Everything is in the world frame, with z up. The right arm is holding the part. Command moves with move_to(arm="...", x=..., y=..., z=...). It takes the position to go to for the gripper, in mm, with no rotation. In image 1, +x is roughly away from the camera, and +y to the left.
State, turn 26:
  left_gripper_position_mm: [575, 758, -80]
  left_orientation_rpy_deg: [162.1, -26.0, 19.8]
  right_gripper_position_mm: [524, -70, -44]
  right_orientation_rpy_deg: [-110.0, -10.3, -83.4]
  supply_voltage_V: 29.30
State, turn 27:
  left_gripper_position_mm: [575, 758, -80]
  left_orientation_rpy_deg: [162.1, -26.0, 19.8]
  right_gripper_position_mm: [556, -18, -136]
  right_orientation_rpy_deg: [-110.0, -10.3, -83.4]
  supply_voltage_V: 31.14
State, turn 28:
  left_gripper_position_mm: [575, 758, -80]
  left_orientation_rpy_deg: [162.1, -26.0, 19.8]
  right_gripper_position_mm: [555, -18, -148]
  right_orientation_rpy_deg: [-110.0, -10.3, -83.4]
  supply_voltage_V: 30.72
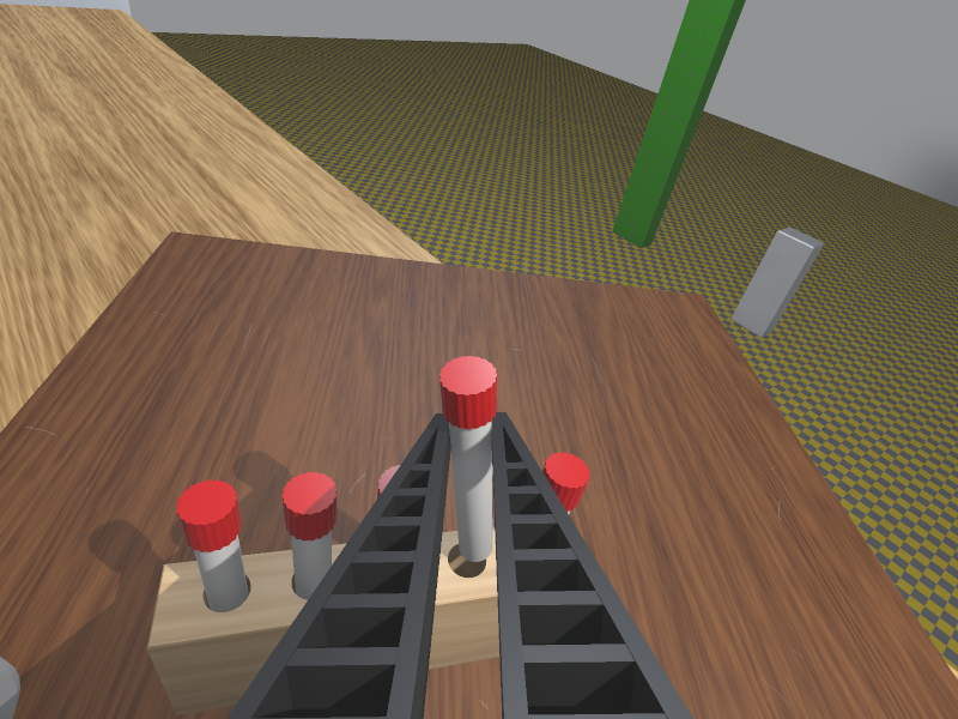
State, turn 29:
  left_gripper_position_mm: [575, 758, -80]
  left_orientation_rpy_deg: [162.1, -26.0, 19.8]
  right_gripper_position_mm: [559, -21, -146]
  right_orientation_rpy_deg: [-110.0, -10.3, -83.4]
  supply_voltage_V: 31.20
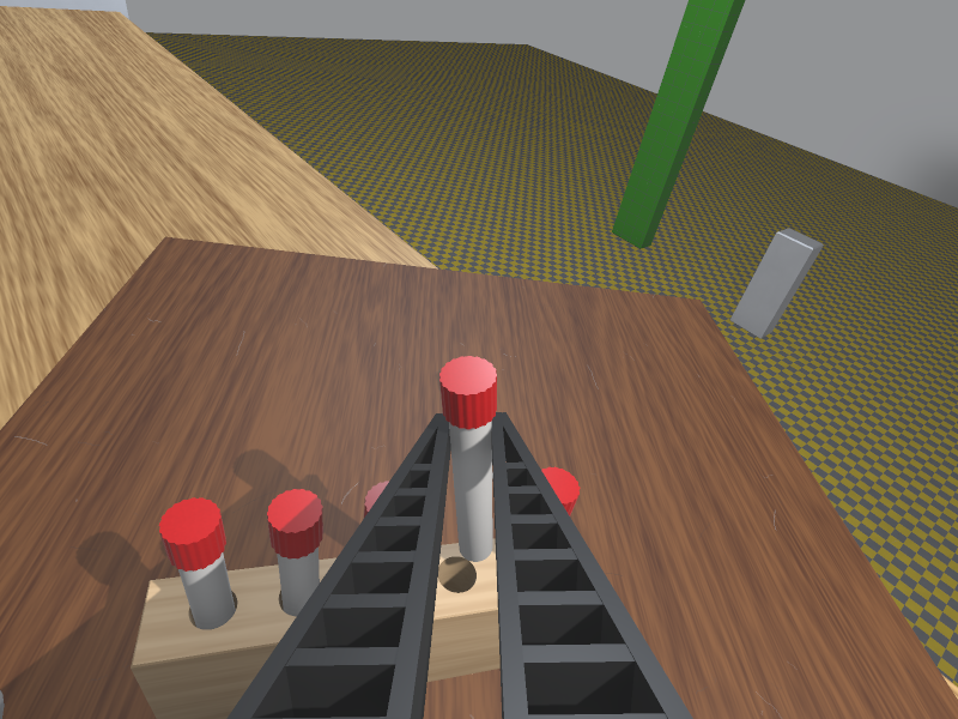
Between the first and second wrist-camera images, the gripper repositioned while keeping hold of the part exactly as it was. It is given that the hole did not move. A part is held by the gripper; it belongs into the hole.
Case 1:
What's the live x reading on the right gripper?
559 mm
